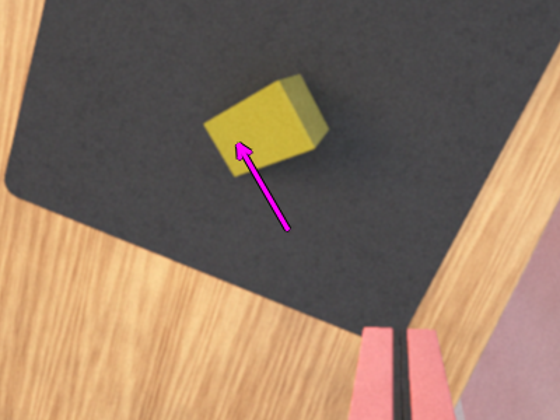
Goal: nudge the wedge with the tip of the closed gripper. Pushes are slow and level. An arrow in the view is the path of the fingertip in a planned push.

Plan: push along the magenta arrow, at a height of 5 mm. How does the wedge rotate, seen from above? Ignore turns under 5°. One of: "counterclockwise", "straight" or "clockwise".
clockwise
